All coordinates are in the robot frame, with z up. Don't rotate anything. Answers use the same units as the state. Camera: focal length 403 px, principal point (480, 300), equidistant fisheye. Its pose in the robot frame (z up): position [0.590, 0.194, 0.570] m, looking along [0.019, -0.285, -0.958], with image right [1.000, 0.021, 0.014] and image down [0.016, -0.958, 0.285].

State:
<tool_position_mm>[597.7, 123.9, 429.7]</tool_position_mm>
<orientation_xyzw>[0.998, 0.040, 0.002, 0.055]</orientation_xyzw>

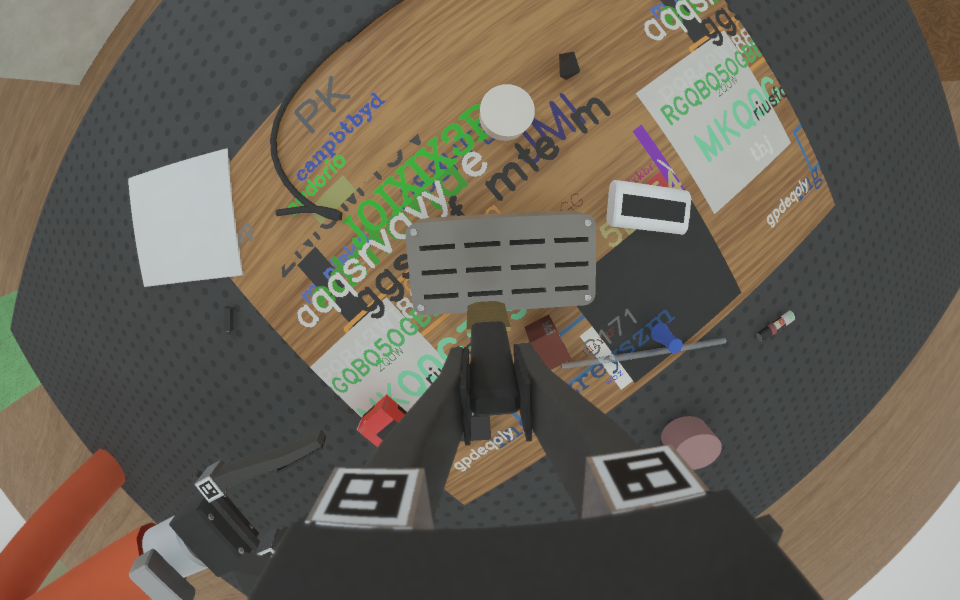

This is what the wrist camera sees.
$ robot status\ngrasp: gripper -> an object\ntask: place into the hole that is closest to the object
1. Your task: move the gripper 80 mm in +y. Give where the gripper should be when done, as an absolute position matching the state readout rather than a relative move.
[597.7, 203.9, 429.7]
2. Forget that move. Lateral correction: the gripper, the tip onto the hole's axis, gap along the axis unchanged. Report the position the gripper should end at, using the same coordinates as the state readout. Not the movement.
[597.8, 123.6, 429.7]
